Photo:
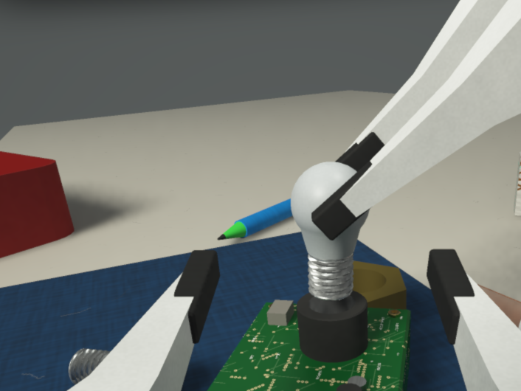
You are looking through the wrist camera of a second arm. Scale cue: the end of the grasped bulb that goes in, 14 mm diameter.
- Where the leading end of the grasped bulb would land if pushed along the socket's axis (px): (331, 302)
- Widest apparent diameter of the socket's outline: 47 px
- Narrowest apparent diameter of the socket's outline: 22 px
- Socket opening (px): (331, 302)
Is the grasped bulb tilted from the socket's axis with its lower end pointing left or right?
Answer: Left
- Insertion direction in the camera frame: [0.07, 0.91, 0.41]
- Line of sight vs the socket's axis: 63°
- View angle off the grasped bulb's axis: 60°
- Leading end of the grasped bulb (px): (330, 290)
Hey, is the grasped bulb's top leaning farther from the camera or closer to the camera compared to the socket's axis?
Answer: Closer
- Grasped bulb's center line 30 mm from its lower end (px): (330, 197)
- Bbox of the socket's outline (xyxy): [308, 292, 355, 313]
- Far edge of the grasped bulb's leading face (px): (330, 280)
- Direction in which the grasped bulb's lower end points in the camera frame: [0.03, 0.88, 0.47]
